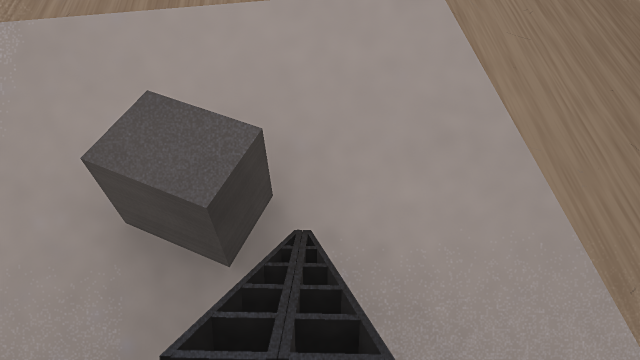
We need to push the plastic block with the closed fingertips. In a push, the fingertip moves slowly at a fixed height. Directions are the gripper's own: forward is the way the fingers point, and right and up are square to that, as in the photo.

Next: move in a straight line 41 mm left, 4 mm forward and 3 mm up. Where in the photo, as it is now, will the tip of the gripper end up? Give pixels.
(188, 221)

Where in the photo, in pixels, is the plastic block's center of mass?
(188, 179)

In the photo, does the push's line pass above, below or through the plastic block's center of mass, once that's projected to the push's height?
Below it

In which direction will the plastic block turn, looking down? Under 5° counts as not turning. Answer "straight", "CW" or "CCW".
CW
